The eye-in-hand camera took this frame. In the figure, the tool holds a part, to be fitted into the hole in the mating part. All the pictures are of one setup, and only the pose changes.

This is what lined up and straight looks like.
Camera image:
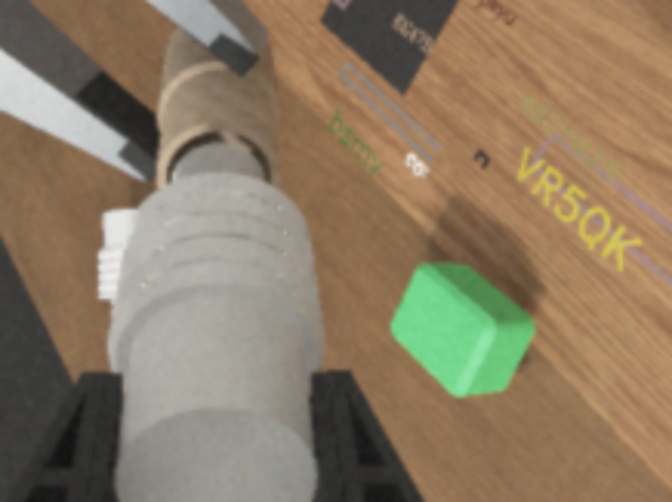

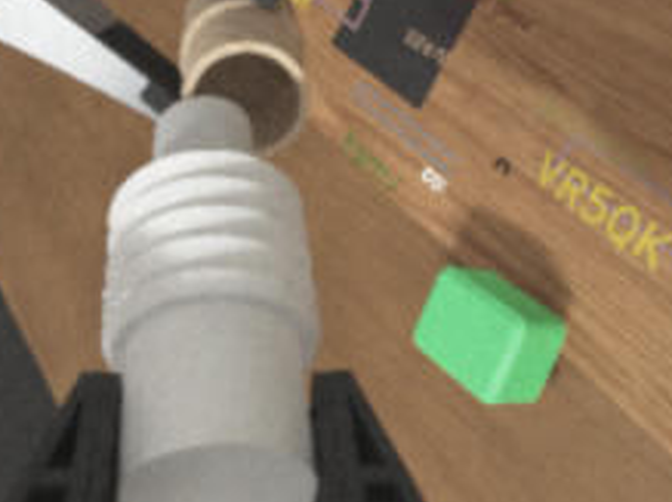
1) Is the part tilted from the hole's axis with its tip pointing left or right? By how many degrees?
2° left

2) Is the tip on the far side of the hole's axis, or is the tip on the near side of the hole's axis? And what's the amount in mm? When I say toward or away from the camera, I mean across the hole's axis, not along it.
4.8 mm to the far side

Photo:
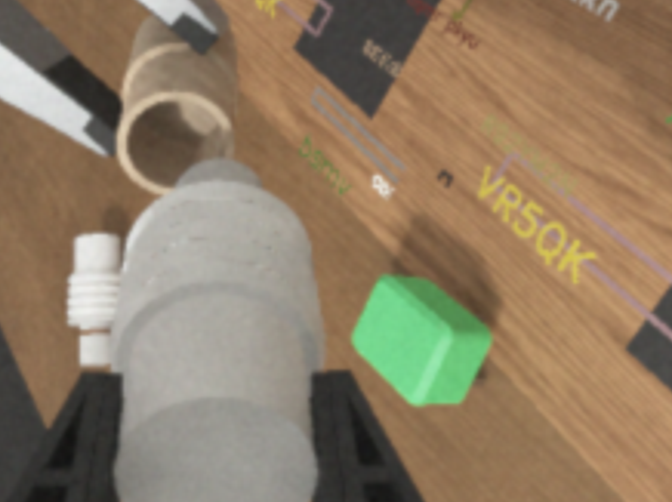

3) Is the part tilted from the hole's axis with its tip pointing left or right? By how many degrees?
0°

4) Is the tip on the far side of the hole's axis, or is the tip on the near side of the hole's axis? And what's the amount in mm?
5.3 mm to the far side

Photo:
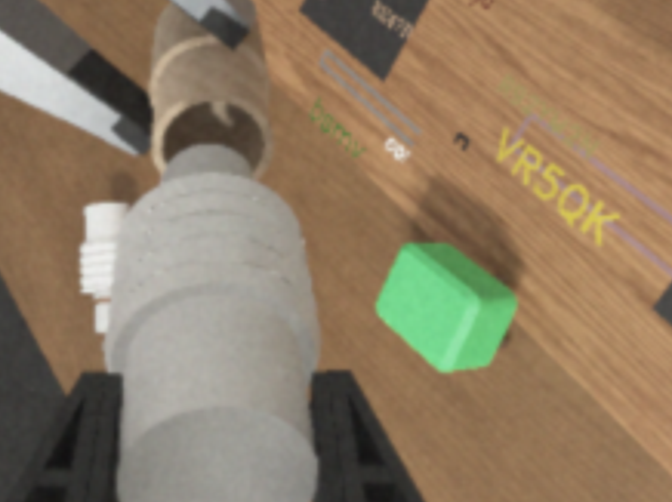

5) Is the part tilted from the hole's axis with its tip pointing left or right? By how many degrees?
0°

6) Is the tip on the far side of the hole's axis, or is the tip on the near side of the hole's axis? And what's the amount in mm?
4.3 mm to the far side

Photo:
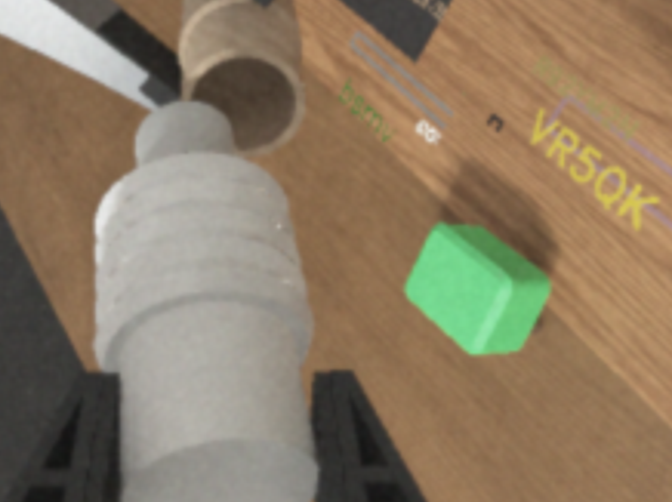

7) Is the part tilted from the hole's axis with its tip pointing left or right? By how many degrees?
6° left

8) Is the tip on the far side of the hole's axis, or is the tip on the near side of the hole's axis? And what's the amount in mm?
3.1 mm to the far side

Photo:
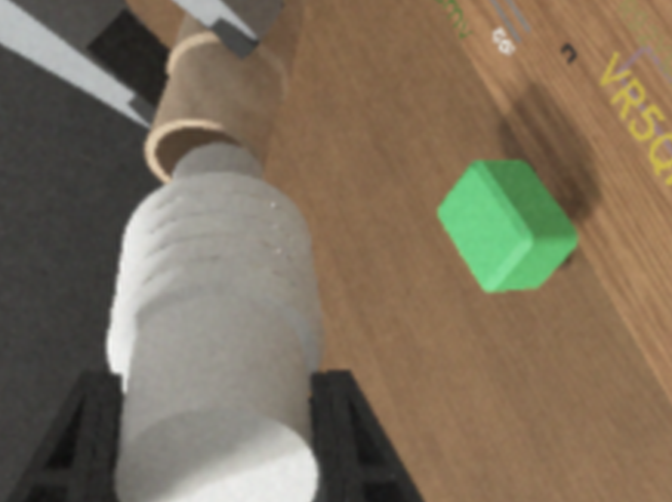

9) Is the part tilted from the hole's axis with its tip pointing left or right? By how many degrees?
8° left

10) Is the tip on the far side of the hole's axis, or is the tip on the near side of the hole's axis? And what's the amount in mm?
2.2 mm to the near side

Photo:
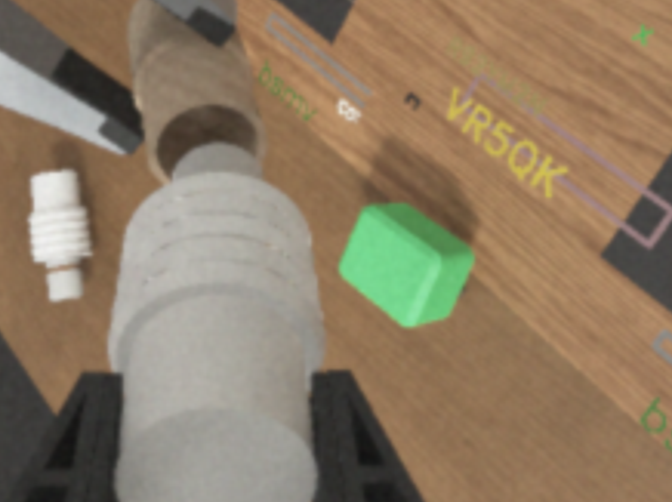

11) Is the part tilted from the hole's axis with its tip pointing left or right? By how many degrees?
7° right

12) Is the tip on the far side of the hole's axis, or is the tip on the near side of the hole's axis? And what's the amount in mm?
2.9 mm to the far side

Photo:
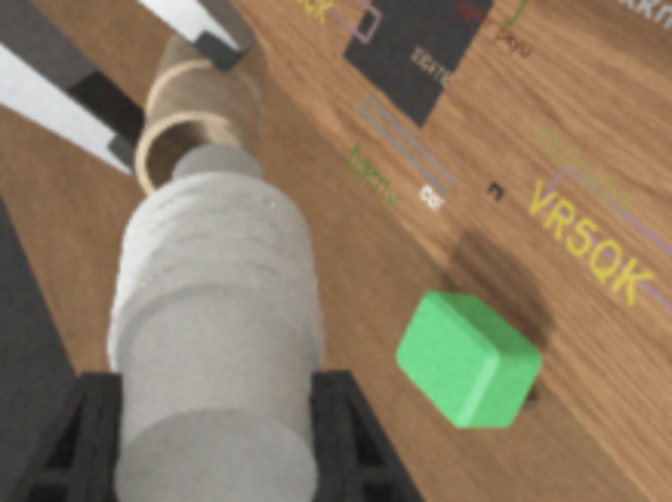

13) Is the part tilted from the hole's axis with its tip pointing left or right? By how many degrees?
4° left

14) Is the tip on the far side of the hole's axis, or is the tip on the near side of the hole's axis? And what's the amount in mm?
1.3 mm to the near side
